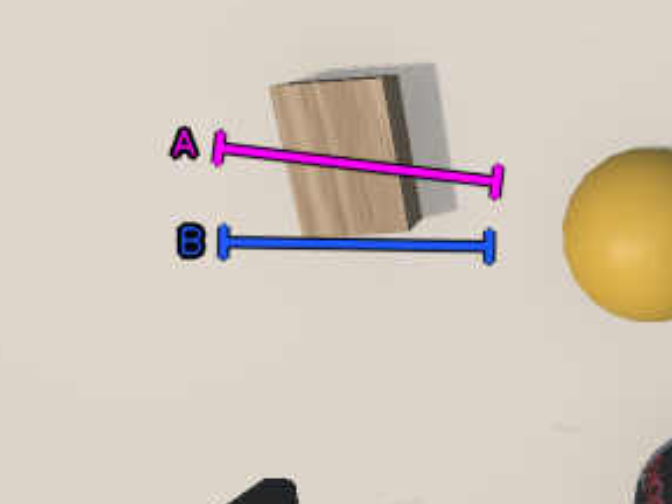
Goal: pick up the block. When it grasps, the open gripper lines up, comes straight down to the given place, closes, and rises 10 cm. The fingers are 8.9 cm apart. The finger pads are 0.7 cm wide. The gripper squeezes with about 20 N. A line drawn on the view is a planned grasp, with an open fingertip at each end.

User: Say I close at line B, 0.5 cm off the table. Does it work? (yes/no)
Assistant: no
